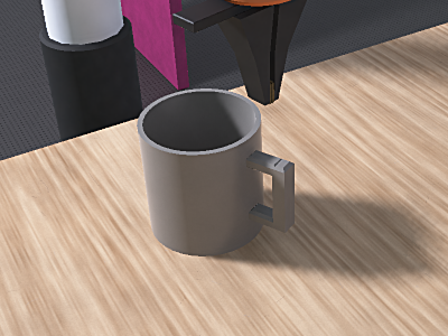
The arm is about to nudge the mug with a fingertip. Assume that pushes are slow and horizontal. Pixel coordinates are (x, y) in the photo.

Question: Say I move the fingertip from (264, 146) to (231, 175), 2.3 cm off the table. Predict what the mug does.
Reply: It slides along with almost no turn.
